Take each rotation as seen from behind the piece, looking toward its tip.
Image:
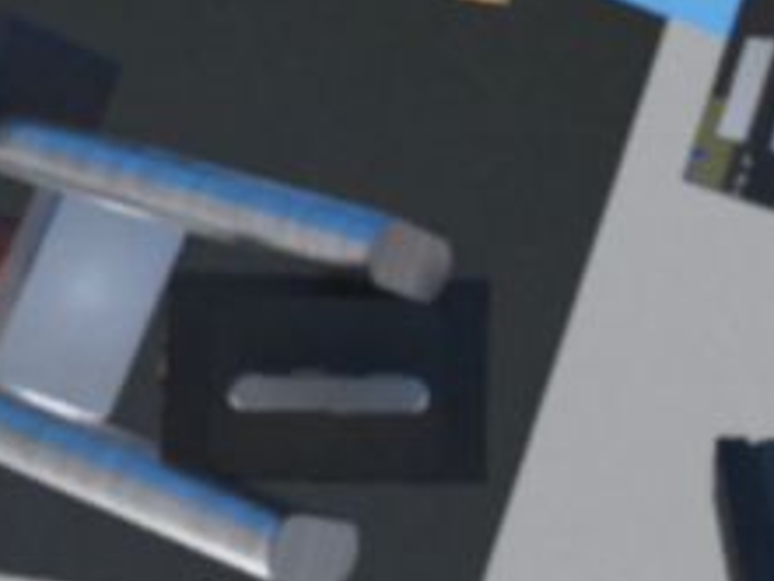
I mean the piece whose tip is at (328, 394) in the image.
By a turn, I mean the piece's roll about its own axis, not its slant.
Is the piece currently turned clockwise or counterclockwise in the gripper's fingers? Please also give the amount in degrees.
17 degrees clockwise
